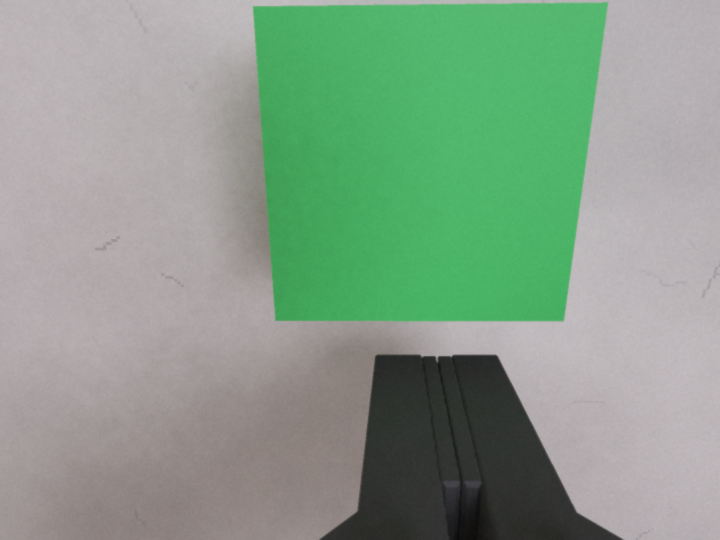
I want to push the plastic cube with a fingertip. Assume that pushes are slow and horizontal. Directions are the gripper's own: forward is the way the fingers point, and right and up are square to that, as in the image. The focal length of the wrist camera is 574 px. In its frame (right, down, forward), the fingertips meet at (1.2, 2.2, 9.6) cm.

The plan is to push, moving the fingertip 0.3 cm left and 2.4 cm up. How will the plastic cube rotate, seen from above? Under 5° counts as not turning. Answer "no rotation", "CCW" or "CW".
no rotation
